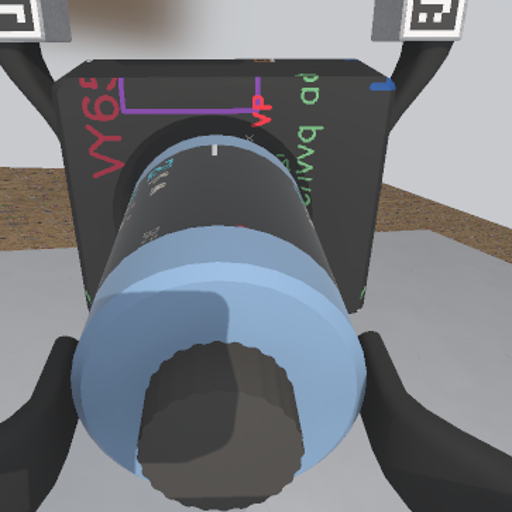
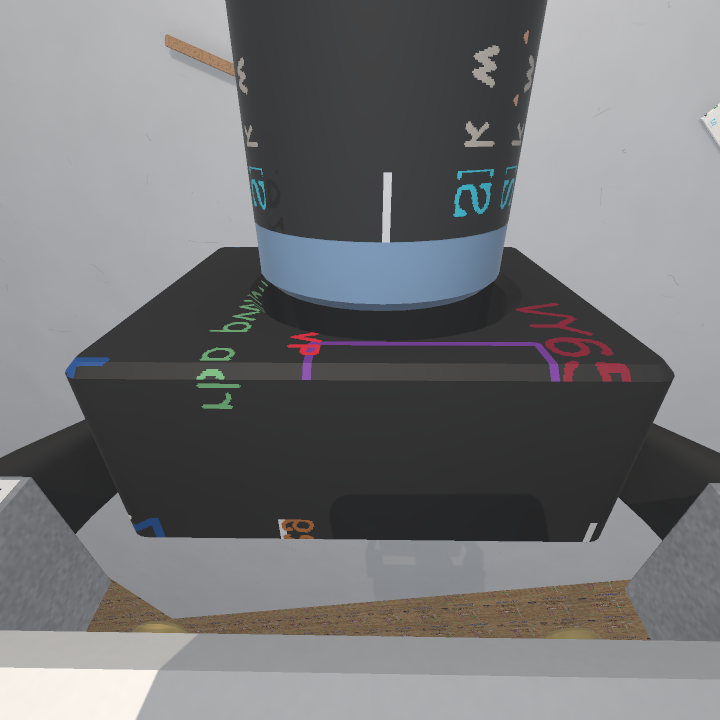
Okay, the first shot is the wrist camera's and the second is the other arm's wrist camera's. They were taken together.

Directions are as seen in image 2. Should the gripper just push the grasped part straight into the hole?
Yes. It's lined up and straight, so slide it straight in.
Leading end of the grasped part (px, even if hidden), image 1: (217, 222)
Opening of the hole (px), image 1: (213, 219)
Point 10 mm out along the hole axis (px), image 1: (213, 233)
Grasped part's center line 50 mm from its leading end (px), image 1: (218, 313)
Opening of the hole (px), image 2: (383, 281)
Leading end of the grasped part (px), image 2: (378, 270)
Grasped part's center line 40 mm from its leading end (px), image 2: (383, 36)
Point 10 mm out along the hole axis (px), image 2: (384, 235)
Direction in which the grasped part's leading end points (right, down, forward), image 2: [0.00, 0.87, 0.50]
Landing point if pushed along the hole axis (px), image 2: (378, 281)
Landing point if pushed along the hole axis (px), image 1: (216, 219)
